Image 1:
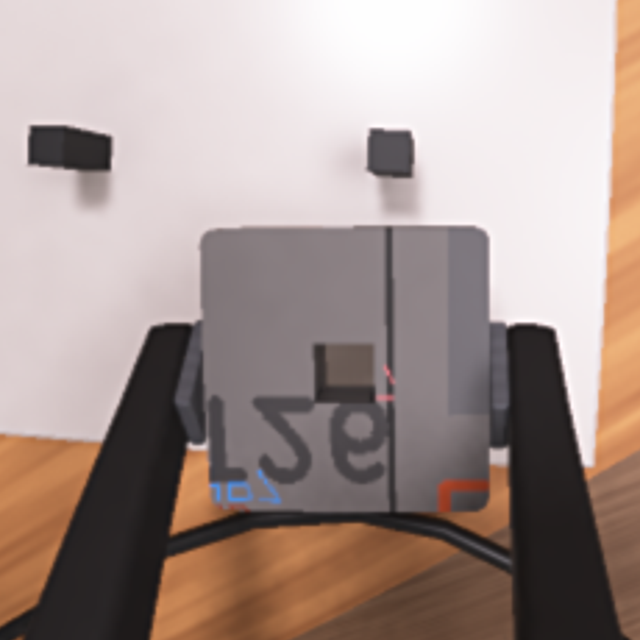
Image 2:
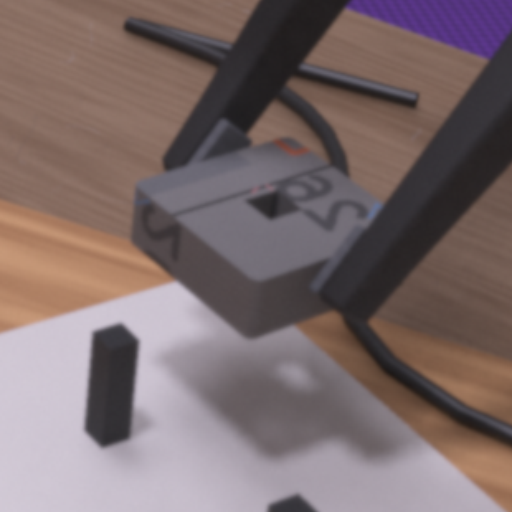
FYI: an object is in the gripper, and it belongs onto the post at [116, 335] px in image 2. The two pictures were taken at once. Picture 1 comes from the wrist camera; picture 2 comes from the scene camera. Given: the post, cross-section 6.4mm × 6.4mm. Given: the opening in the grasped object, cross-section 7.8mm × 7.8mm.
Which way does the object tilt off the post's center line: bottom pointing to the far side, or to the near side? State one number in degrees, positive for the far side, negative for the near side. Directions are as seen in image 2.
0.0

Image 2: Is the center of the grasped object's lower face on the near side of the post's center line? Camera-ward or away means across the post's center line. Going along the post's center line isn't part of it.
no

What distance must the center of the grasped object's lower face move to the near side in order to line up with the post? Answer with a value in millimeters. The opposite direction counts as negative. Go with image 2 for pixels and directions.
+16

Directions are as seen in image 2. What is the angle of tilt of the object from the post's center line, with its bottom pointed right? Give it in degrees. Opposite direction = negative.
0.0

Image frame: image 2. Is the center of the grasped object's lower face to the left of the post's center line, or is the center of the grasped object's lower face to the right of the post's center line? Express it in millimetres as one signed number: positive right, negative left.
+26

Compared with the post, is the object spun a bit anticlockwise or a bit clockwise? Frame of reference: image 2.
anticlockwise
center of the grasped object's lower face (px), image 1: (353, 357)
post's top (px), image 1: (388, 150)
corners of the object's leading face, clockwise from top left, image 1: (222, 227), (485, 225), (484, 483), (231, 482)
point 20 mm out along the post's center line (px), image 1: (379, 138)
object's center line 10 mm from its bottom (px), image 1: (346, 369)
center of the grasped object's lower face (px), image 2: (265, 263)
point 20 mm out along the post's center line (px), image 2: (124, 243)
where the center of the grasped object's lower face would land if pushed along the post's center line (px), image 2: (260, 303)
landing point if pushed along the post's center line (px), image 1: (359, 348)
